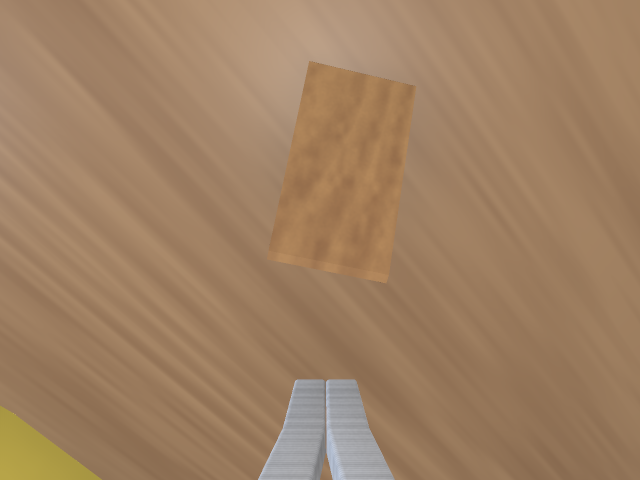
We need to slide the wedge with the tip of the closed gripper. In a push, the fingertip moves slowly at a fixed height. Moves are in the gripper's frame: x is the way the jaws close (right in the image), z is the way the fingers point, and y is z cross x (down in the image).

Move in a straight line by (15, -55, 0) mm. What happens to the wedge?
It slides, and turns counterclockwise by about 20° (seen from above).
